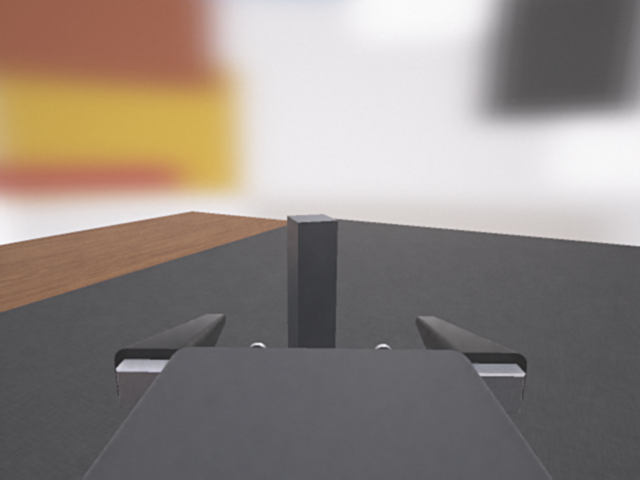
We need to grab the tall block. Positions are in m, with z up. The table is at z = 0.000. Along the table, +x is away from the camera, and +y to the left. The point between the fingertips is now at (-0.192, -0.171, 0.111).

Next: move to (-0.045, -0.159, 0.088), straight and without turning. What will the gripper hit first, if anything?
Nothing

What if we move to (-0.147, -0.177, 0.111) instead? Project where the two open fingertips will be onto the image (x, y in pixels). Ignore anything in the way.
(257, 282) and (405, 284)

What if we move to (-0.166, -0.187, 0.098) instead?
(273, 322) and (434, 324)
